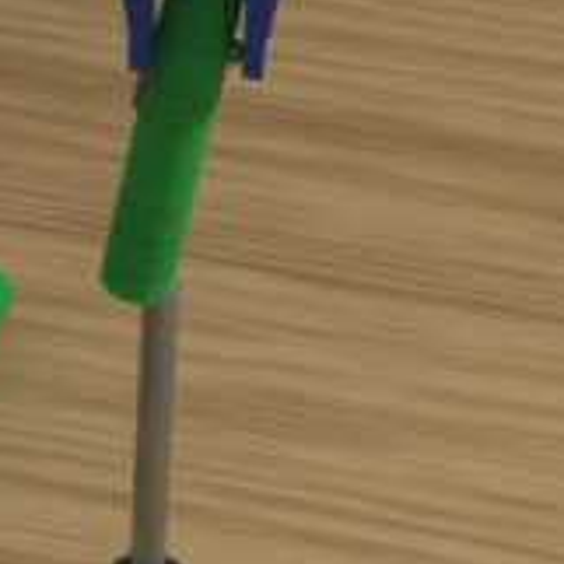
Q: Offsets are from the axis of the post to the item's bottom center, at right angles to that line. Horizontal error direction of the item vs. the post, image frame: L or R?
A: L
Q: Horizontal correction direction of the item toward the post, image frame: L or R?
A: R
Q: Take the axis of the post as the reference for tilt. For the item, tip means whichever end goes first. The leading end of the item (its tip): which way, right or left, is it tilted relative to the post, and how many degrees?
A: Left, 9°
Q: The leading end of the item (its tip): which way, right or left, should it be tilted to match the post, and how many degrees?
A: Right, 9°
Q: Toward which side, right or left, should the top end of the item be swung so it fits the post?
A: left
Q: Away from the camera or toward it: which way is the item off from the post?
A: toward
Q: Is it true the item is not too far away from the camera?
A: Yes
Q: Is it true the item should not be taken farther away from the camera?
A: No
